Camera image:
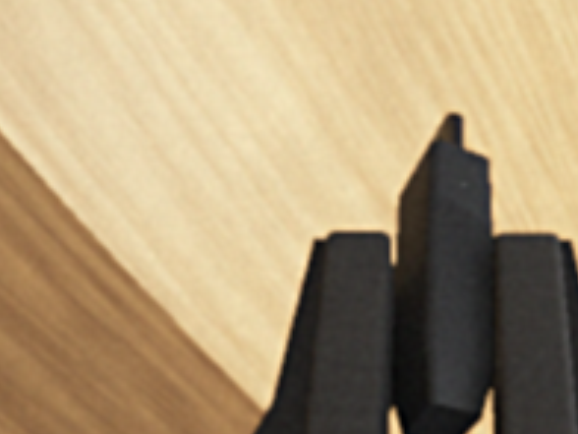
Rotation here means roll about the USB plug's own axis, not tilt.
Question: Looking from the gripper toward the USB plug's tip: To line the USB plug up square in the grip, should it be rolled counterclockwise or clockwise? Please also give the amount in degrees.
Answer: counterclockwise, 23°
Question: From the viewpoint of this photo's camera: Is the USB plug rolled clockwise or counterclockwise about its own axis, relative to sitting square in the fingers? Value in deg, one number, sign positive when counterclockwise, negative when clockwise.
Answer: -23
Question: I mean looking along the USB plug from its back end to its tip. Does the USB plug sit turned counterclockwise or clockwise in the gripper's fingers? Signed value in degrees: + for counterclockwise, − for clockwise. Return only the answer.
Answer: -23
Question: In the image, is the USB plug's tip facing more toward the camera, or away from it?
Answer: away
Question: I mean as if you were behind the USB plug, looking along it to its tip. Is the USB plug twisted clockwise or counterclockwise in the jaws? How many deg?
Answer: clockwise, 23°
